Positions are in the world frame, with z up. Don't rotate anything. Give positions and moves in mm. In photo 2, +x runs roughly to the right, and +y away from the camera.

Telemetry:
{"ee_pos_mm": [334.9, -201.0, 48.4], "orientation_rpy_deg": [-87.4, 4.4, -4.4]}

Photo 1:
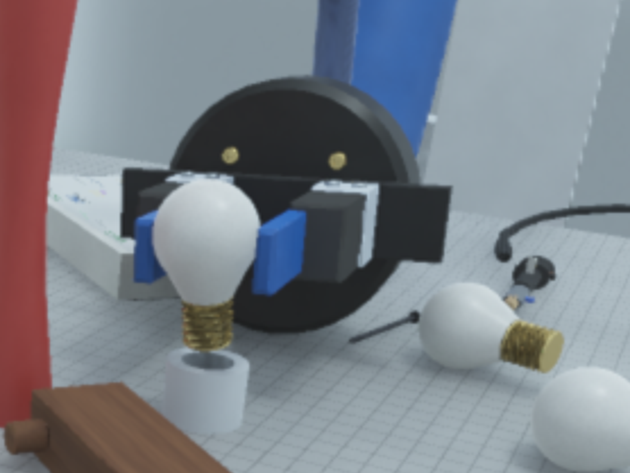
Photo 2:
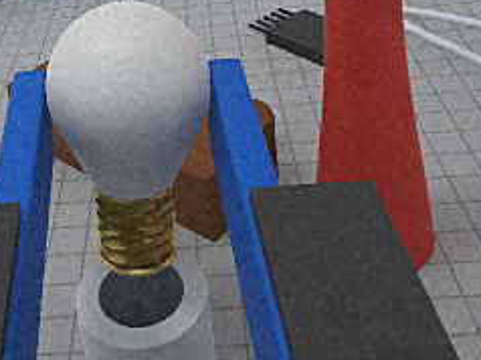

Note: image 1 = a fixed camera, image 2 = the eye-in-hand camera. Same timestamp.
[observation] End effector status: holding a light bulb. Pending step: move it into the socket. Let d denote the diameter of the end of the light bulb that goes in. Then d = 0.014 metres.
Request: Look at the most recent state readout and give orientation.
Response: [-87.4, 4.4, -4.4]
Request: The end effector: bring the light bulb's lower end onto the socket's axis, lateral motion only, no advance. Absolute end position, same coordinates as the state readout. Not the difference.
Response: [334.4, -202.9, 48.4]
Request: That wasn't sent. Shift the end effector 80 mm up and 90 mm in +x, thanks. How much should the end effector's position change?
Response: [90.0, 0.0, 80.0]
